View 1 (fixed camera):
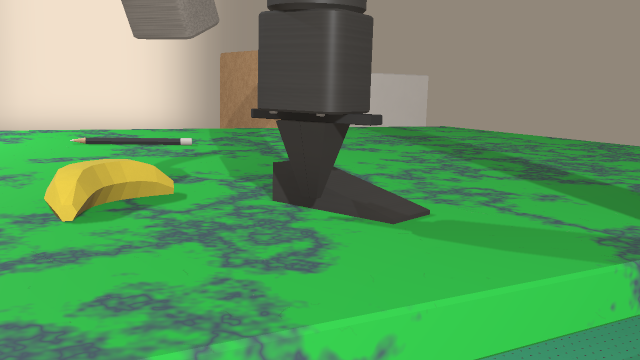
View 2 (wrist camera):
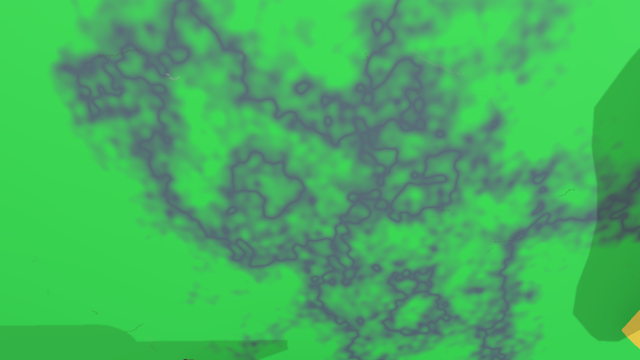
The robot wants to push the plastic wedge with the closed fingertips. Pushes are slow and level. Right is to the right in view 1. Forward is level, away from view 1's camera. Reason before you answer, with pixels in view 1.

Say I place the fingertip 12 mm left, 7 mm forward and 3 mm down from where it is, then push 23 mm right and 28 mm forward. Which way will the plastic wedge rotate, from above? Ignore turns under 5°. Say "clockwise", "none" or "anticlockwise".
Center of mass: (333, 191)
Path: (292, 199) to (327, 193)
The line of the push goes through the center of mass.
That leaves almost no lever to turn it.
Answer: none
